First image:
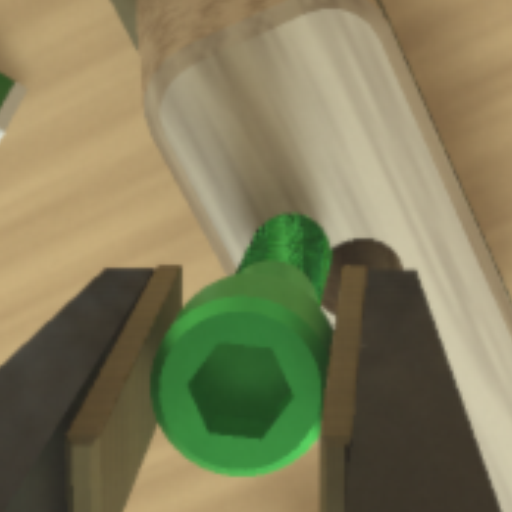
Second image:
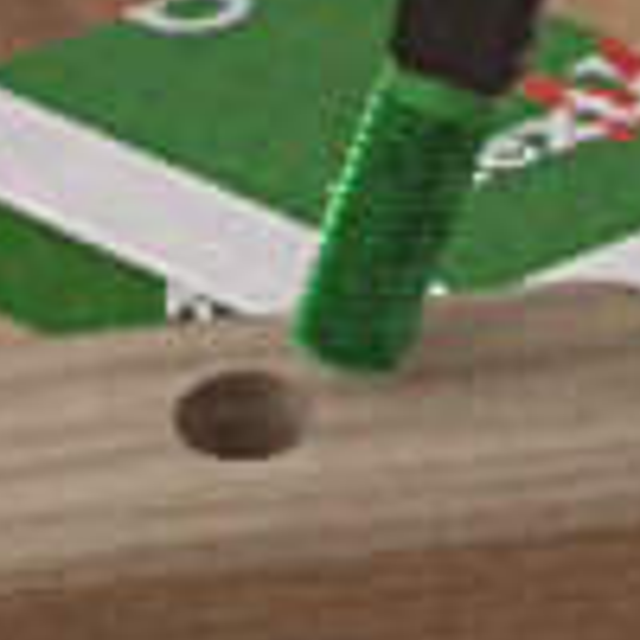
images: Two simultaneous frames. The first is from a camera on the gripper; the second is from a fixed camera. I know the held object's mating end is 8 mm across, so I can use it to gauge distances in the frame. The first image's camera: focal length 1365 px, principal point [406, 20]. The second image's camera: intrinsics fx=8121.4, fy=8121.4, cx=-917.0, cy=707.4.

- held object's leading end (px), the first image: [291, 251]
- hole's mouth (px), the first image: [358, 279]
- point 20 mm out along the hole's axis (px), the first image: [398, 399]
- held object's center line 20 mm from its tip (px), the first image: [271, 307]
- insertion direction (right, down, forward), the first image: [-0.21, -0.35, 0.91]
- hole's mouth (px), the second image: [244, 415]
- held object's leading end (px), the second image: [343, 341]
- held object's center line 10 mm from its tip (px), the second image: [392, 215]
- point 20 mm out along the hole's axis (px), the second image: [230, 169]
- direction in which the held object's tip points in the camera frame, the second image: [-0.22, 0.78, 0.59]
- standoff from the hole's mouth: 1.5 mm
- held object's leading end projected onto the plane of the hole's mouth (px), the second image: [344, 359]
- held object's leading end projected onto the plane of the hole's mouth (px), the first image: [289, 244]
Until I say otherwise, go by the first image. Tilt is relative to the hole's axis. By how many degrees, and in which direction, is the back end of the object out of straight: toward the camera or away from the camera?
20°, toward the camera
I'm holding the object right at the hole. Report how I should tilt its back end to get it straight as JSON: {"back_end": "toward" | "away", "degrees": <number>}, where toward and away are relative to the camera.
{"back_end": "away", "degrees": 20}
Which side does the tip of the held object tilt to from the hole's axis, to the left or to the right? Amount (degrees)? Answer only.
7° right
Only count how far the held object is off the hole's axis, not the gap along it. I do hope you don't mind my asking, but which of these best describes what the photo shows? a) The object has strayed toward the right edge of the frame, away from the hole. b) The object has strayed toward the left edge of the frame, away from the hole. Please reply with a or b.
b
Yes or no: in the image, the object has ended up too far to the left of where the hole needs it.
Yes
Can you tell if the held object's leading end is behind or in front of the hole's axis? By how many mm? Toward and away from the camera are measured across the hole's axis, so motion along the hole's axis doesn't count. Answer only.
6.2 mm in front
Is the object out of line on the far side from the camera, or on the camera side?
On the camera side, 6.2 mm.
